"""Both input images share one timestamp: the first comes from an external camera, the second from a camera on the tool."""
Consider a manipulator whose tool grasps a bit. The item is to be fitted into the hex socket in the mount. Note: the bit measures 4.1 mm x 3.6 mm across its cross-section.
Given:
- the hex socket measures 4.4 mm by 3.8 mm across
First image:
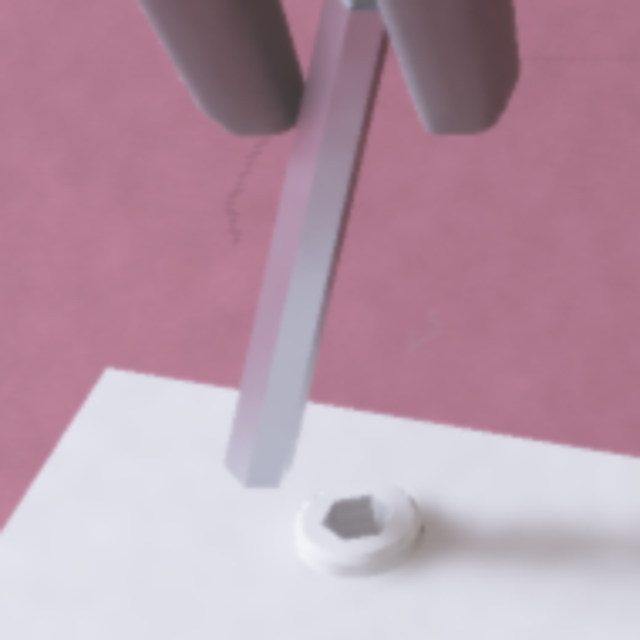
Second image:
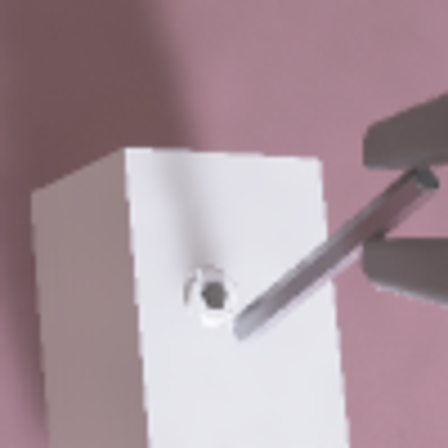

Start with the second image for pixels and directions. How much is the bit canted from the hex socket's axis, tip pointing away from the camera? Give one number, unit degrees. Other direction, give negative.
-5
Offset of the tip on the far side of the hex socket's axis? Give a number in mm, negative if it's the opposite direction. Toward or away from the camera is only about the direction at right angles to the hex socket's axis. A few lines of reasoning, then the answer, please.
The second image: tip at (242, 331), hex socket at (214, 294)
The first image: tip at (257, 468), hex socket at (357, 517)
Let g be the gap along the axis, d the offset away from the second image's camera, and s the offset downward in the second image
s ≈ 5.5 mm
In the second image it looks 2.1 mm out along the axis: 0.57 g + 0.82 d - 0.02 s = 2.1
In the first image it looks 3.6 mm out along the axis: 0.77 g - 0.61 d + 0.16 s = 3.6
Solving: g = 3.7 mm, d = 0.2 mm
Final answer: 0.2
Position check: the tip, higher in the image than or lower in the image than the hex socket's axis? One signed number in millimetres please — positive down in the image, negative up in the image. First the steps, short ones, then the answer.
Tip at (242, 331), hex socket at (214, 294)
Gap along the axis ≈ 3.6 mm
Pushed straight in, it lands at (226, 335)
Its miss has a component of 42.4 px down in the image
Scale that way ≈ 7.71 px/mm
Offset = 42.4 / 7.71 = 5.5 mm
Final answer: 5.5
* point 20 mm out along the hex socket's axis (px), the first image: (317, 244)
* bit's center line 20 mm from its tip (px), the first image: (310, 226)
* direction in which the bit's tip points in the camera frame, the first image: [-0.21, 0.60, 0.77]
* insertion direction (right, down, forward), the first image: [0.07, 0.71, 0.71]
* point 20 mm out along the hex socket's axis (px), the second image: (306, 266)
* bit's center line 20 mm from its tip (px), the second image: (331, 257)
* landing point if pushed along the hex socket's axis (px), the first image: (264, 516)
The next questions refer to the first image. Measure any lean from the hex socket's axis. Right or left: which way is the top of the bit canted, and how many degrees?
Right, 15 degrees
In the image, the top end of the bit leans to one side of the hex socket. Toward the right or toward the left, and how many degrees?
Toward the right, 15°
